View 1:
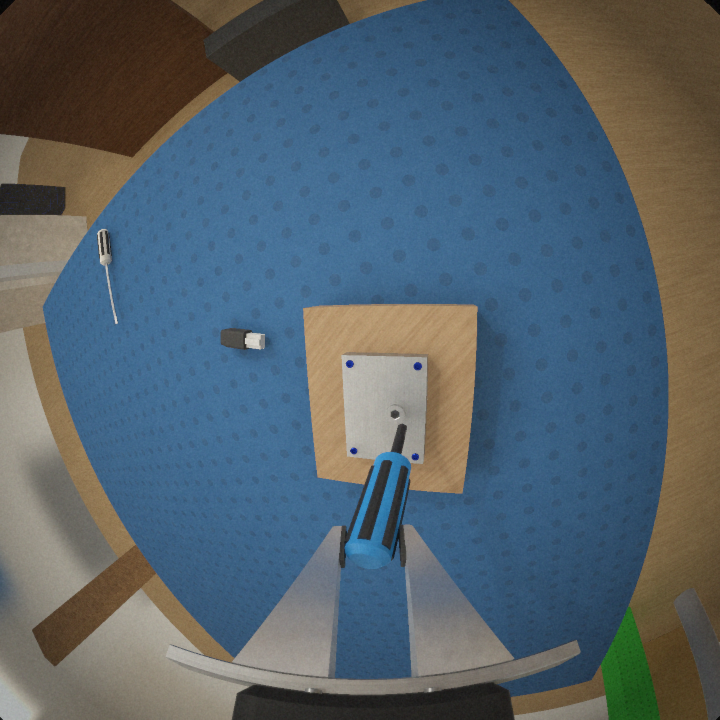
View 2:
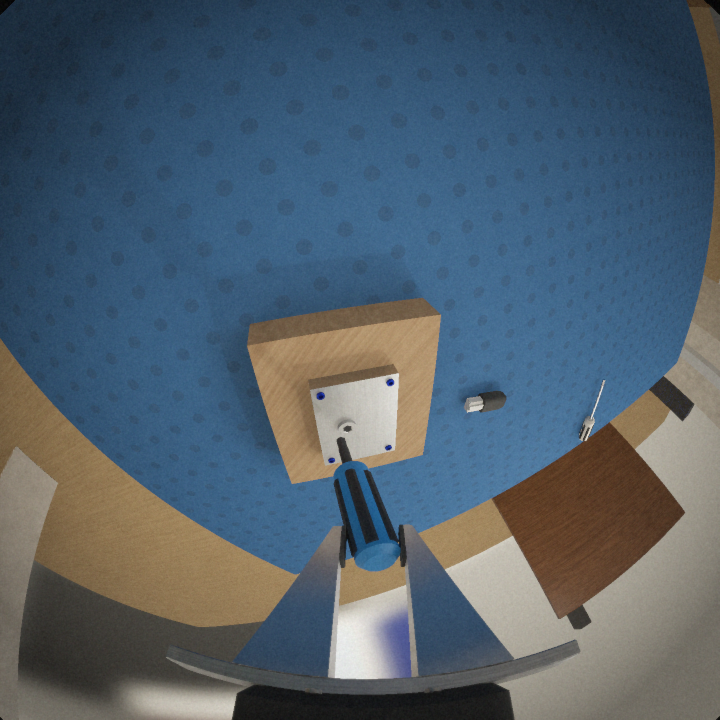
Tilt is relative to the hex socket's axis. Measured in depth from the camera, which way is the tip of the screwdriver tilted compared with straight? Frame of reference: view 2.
Away from the camera
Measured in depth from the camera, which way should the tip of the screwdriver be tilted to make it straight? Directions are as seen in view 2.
Toward the camera
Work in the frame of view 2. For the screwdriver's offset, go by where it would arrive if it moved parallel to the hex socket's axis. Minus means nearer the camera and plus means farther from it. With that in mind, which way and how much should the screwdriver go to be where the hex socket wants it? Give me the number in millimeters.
+3.7 mm
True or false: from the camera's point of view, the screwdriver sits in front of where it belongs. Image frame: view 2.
True
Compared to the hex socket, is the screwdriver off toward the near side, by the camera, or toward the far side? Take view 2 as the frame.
Toward the near side, 3.7 mm.
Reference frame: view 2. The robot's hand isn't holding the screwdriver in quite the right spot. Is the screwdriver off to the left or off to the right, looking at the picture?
It's off to the left.
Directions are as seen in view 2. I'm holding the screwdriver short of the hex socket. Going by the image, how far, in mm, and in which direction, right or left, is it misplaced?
6.2 mm, left
